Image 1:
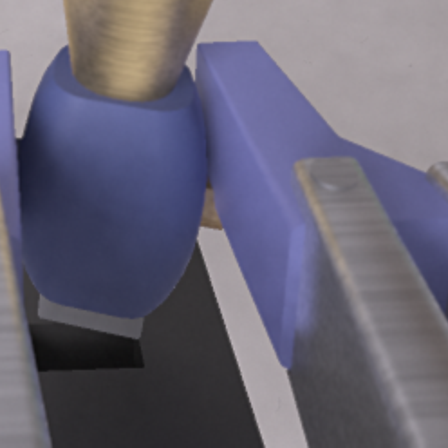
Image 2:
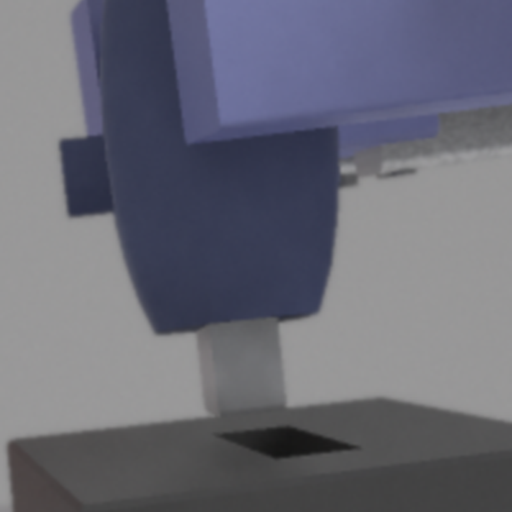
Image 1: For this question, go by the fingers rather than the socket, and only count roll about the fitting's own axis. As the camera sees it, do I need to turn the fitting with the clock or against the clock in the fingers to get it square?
against
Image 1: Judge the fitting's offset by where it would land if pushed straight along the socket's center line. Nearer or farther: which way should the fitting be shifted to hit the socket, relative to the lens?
Nearer
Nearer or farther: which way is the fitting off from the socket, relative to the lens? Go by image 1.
Farther
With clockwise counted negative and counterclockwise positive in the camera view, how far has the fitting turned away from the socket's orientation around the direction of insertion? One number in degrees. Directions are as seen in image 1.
-12°
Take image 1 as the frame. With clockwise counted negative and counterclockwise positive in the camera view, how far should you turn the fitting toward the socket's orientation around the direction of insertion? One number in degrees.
+12°
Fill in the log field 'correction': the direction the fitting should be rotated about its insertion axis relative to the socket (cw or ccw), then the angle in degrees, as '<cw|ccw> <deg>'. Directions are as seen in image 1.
ccw 12
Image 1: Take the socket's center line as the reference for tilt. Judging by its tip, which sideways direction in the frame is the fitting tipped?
Left
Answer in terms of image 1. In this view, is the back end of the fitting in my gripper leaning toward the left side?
No
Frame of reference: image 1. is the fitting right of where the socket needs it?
yes
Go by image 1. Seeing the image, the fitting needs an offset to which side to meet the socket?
The left
